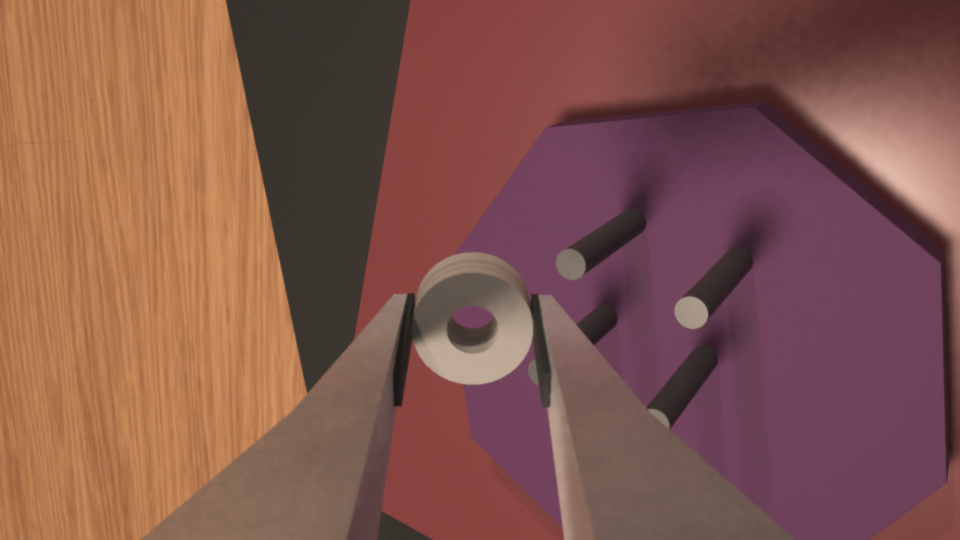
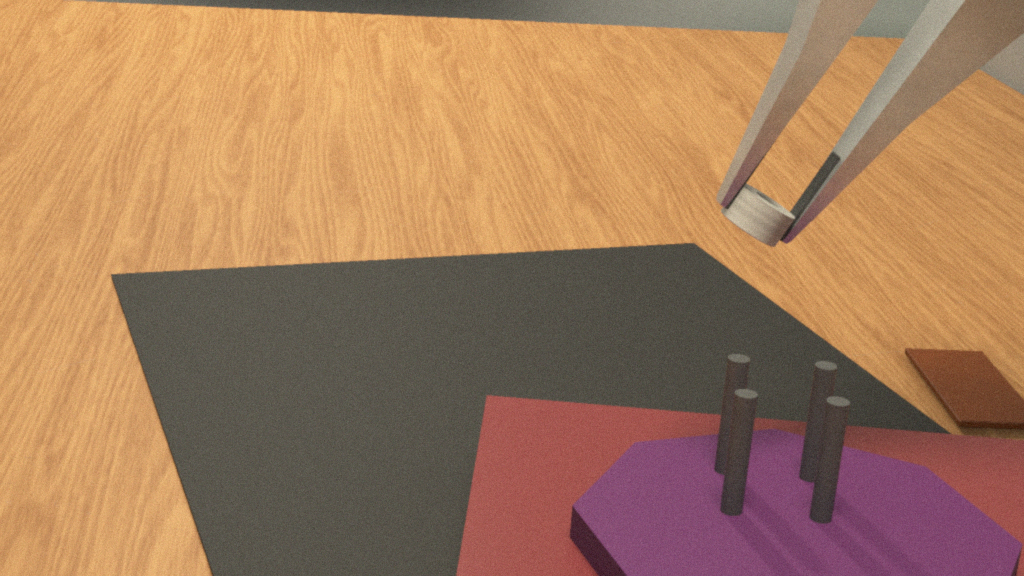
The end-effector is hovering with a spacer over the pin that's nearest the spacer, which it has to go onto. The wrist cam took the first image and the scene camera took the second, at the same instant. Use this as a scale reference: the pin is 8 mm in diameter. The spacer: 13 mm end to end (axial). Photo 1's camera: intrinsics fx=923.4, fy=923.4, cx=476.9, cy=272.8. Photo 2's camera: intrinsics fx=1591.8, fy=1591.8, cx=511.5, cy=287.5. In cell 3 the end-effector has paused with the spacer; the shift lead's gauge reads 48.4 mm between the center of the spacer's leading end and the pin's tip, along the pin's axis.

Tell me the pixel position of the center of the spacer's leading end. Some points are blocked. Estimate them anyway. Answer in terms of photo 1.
(472, 305)
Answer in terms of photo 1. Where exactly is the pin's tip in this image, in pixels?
(570, 264)
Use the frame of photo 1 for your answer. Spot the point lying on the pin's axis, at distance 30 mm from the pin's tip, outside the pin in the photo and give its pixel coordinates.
(517, 300)
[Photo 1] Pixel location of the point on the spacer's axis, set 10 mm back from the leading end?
(472, 324)
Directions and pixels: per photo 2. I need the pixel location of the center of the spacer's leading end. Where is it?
(747, 228)
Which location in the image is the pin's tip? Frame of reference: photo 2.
(738, 358)
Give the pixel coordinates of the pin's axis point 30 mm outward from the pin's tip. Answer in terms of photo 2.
(748, 281)
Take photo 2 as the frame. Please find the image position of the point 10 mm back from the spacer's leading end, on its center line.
(763, 205)
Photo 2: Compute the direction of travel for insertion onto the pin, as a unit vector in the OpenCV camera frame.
[-0.07, 0.94, 0.35]
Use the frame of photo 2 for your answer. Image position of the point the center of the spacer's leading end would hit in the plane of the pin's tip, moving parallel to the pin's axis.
(732, 353)
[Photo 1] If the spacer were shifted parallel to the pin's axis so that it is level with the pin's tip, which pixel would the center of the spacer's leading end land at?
(566, 245)
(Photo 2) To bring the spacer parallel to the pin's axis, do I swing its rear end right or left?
left
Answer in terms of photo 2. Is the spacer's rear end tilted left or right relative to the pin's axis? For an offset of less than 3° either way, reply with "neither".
right
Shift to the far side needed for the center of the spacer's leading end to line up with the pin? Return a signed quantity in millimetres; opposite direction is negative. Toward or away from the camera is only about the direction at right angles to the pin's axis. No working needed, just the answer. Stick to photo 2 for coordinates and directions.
-4.0
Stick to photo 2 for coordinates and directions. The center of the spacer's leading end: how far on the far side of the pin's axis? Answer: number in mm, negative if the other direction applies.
4.0
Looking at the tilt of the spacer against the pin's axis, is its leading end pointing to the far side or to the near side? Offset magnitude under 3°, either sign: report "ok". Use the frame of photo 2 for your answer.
near side
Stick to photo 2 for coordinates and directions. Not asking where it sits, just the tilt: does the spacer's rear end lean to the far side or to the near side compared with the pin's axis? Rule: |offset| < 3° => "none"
far side
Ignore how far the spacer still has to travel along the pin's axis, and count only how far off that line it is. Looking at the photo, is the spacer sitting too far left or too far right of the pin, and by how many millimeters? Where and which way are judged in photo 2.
Too far left, 2.7 mm
